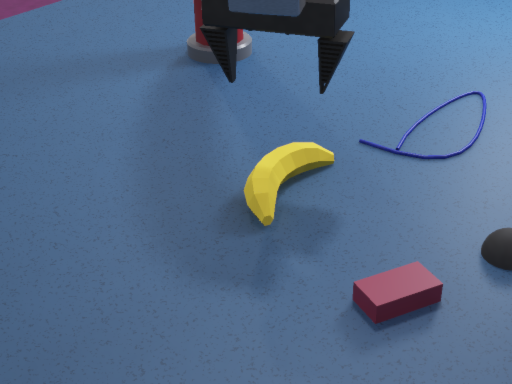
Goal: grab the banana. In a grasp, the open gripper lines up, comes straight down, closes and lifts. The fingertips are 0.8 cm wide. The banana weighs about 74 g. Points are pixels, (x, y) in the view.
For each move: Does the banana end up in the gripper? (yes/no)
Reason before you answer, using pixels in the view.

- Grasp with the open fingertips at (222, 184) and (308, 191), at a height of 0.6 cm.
Way in: clear.
The fingers overlap it by 2.2 cm from their tips.
Width at the pads: 3.3 cm
Once gripped, the pads press on it about 5° from head-on.
Weight: about 74 g
Center of mass: (279, 173), 2.1 cm horizontally from the middle of where it's gripped
The pads can hold that.
Answer: yes
